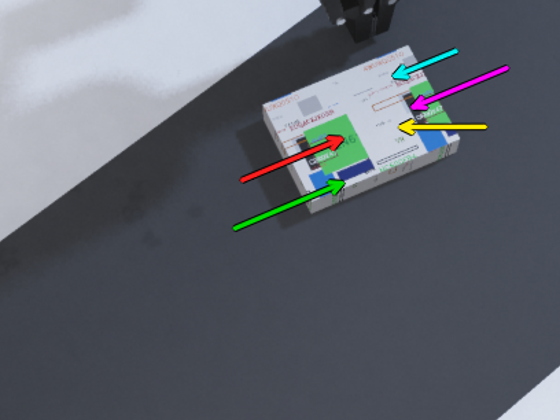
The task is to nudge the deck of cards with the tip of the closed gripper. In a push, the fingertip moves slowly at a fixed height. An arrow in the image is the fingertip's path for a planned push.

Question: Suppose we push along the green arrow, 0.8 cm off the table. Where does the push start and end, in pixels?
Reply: From (235, 228) to (341, 183)

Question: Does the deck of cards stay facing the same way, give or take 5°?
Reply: No.
